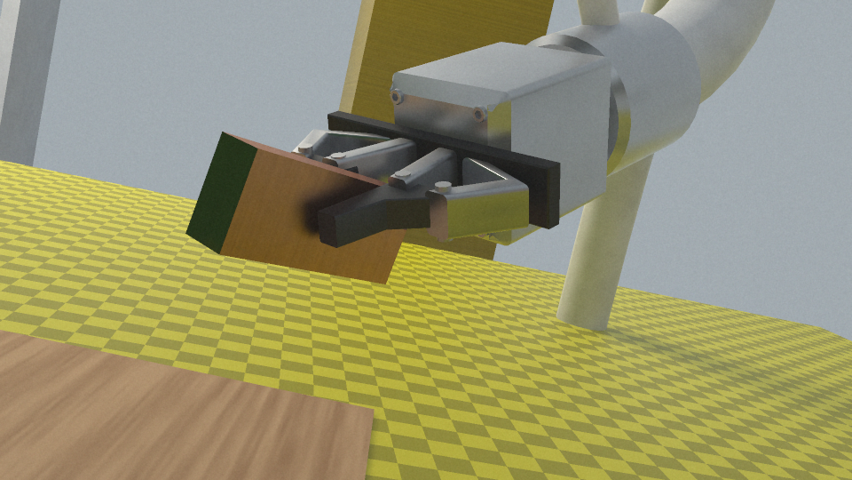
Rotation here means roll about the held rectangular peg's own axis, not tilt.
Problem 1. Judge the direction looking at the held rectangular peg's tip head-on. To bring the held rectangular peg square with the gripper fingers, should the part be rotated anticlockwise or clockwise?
Anticlockwise
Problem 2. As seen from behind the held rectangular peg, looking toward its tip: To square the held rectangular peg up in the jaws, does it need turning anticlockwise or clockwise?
Clockwise
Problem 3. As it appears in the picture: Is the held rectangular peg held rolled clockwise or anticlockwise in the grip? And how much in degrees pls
Clockwise, 6 degrees
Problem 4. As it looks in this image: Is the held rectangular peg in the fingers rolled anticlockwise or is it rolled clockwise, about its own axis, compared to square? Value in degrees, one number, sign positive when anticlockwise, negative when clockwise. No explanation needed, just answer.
-6
